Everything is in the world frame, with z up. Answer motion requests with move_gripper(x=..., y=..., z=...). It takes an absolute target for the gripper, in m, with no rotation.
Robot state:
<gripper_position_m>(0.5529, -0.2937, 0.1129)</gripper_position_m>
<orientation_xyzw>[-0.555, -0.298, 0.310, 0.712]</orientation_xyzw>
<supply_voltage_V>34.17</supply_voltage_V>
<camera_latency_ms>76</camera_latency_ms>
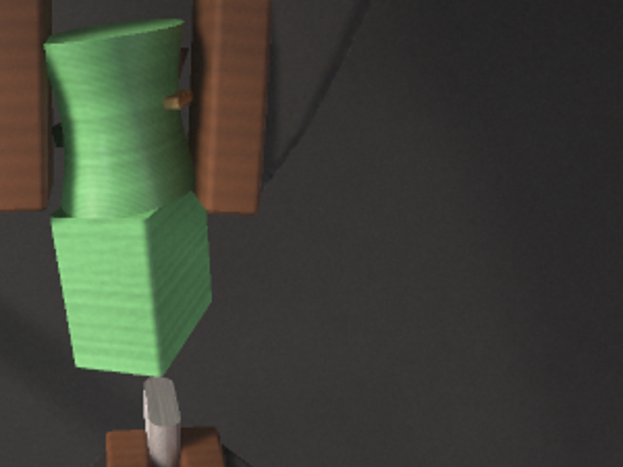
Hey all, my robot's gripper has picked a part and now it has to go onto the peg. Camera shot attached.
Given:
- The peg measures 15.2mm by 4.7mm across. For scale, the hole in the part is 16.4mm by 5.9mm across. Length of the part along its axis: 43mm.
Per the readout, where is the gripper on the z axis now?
0.1129
